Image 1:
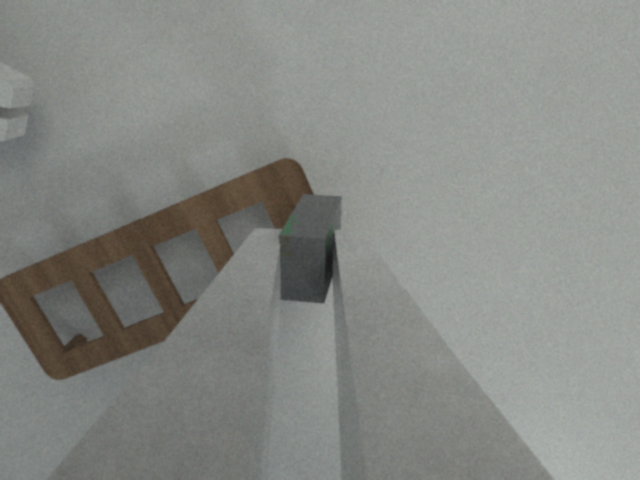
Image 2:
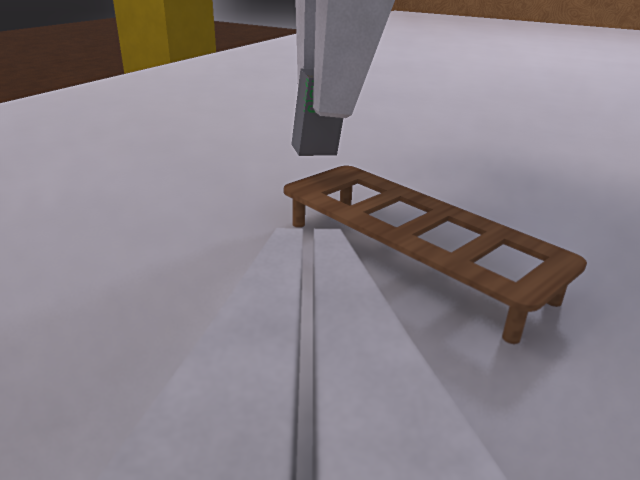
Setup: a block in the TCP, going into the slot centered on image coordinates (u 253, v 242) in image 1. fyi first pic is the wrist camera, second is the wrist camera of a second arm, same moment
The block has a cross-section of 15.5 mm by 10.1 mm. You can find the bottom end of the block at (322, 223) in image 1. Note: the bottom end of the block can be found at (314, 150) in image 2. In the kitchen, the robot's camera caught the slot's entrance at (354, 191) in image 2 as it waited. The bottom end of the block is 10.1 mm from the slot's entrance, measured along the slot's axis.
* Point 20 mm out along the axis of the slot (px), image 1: (241, 266)
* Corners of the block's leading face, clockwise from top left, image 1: (303, 193), (341, 196), (340, 251), (303, 248)
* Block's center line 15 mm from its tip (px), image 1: (313, 244)
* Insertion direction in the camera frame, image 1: [0.04, -0.30, 0.95]
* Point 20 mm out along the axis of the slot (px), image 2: (357, 139)
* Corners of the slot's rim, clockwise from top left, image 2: (320, 192), (358, 178), (387, 190), (349, 205)
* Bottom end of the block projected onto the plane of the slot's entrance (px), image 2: (313, 174)
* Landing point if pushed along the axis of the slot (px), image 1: (323, 213)

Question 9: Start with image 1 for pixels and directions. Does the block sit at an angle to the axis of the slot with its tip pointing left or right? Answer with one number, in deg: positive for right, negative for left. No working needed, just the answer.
+5

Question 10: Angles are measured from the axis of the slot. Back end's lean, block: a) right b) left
b

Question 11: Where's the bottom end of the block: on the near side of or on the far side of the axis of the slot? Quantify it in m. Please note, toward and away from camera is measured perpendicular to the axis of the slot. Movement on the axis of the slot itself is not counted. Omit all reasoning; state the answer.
0.0150 m to the near side

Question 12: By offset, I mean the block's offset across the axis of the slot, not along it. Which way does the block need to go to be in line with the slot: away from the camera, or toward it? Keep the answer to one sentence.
It needs to go away from the camera.

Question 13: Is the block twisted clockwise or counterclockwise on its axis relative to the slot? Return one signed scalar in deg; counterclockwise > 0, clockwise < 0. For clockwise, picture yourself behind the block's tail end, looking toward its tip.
-24

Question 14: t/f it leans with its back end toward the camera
false

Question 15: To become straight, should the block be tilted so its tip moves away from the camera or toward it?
It should be tilted so its tip moves away from the camera.

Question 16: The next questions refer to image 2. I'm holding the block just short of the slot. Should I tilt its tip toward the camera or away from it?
Toward the camera.

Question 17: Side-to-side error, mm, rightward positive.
-15.9 mm
